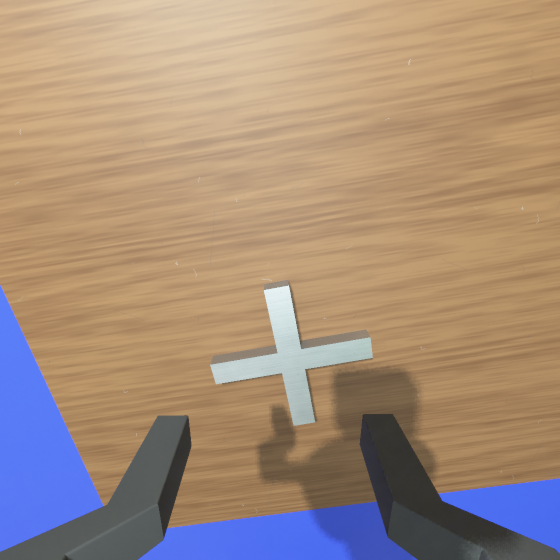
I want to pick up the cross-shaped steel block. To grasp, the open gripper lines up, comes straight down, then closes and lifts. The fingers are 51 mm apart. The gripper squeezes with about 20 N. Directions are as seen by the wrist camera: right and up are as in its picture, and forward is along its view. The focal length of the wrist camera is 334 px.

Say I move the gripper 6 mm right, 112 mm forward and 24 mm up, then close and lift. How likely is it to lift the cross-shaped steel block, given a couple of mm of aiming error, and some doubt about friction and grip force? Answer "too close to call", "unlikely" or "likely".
likely

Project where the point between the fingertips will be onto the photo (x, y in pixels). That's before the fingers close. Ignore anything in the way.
[286, 312]

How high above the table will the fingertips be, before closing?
7 mm

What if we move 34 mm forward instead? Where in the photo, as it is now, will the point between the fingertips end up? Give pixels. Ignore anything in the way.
[276, 392]

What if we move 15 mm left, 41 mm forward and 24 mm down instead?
[242, 444]
